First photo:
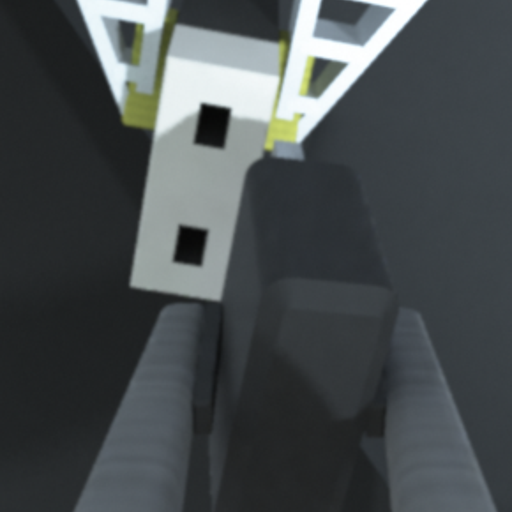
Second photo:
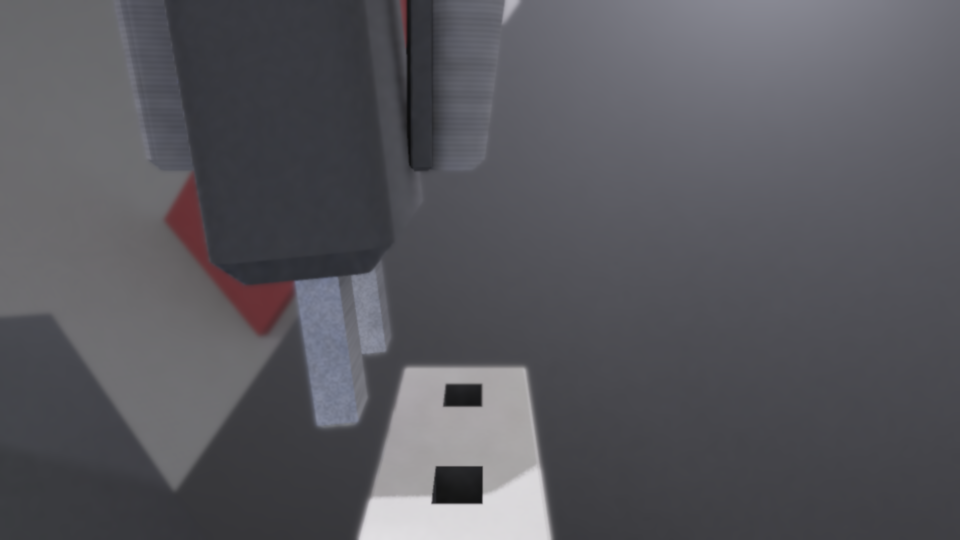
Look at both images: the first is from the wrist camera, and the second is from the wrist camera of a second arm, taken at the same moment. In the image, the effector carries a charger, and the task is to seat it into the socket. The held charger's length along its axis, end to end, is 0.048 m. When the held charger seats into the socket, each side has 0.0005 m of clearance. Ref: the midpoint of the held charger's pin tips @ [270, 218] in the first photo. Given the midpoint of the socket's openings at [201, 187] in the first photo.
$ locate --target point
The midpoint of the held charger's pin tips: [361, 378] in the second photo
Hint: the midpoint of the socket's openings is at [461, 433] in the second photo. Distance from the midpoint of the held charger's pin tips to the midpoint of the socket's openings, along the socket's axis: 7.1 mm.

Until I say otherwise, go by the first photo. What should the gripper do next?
Swing the charger's back end 5° left and 4° closer to the camera, pivoting on its tip. Move the charger 11.3 mm left and 1.0 mm closer to the camera. Then push it straight in.

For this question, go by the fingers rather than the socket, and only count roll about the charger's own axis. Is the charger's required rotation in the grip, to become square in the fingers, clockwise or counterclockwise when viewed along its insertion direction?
Counterclockwise

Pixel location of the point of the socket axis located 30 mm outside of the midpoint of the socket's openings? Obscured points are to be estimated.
[187, 284]

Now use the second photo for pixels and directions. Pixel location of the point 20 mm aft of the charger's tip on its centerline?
[336, 204]

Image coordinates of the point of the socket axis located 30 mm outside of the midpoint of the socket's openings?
[459, 177]

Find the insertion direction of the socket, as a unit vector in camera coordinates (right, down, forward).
[0.00, 0.97, 0.25]

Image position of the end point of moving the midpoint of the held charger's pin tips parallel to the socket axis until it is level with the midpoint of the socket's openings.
[363, 434]

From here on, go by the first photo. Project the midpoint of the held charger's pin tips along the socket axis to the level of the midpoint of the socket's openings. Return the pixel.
[270, 198]

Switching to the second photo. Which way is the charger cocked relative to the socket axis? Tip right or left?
right
